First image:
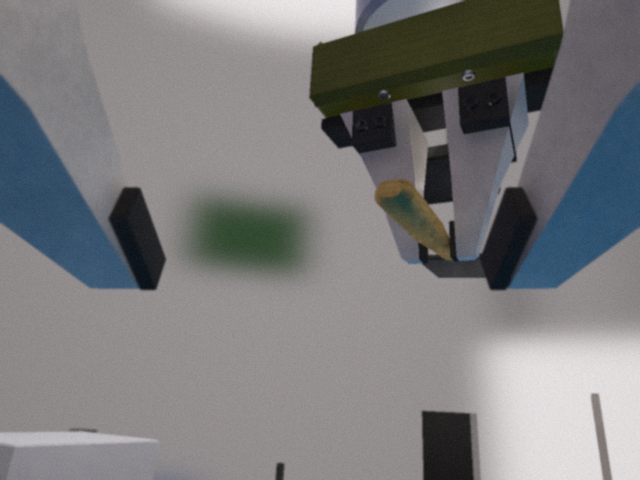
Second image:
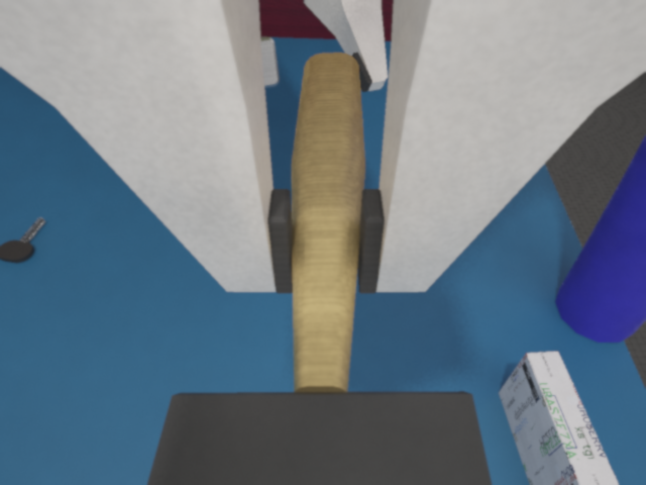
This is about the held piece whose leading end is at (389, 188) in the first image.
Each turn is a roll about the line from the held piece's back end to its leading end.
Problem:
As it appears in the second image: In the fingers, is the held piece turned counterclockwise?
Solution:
yes
